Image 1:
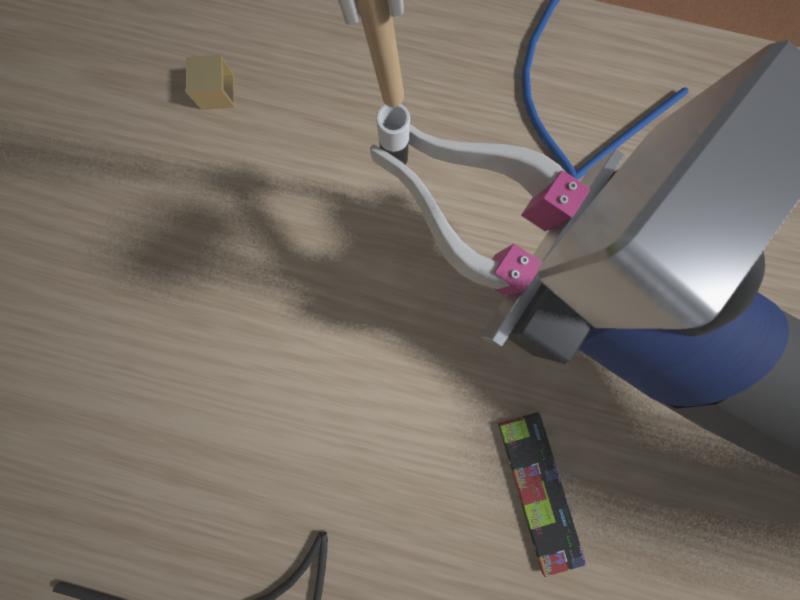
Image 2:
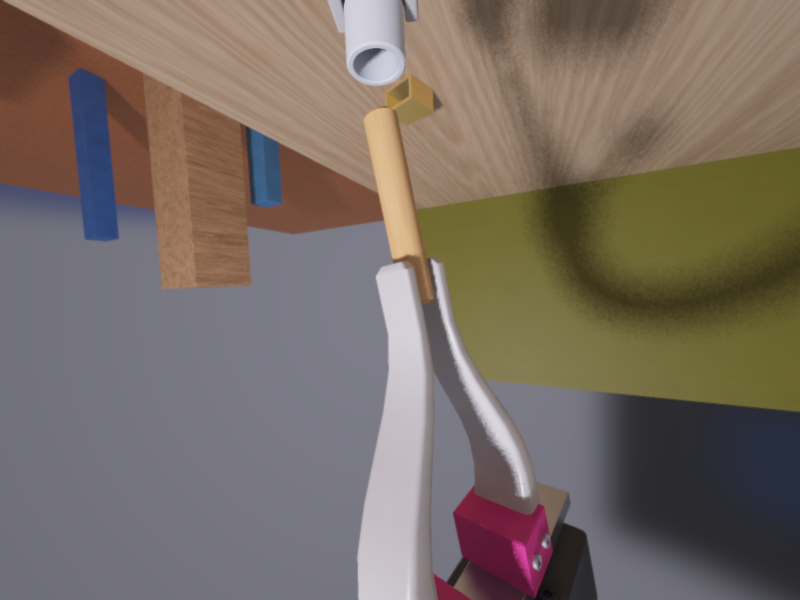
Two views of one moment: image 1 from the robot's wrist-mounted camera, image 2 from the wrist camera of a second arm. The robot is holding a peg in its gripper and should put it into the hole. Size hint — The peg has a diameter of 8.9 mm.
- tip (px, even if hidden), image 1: (393, 98)
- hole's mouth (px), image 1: (393, 117)
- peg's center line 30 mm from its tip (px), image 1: (380, 34)
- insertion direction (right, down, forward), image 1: [0.01, 0.09, 1.00]
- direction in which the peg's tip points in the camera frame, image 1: [0.13, -0.03, 0.99]
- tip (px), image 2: (379, 113)
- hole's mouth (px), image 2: (376, 66)
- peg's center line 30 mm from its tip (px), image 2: (403, 229)
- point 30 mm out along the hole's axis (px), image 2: (382, 185)
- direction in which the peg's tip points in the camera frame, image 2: [-0.21, -0.98, -0.07]
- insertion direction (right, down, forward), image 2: [-0.05, -1.00, -0.05]
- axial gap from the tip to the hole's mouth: 12.2 mm
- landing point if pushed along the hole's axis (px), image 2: (377, 64)
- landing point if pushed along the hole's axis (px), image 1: (394, 119)
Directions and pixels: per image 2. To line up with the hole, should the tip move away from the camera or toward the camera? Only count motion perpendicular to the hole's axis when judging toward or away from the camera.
away
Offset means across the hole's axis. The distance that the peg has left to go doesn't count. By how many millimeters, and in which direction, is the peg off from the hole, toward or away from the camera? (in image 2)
0.9 mm toward the camera
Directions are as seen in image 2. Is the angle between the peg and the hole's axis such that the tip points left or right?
left
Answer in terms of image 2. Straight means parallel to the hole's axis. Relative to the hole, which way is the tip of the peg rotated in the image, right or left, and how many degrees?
Left, 9 degrees
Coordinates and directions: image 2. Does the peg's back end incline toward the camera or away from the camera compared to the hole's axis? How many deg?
away, 1 deg
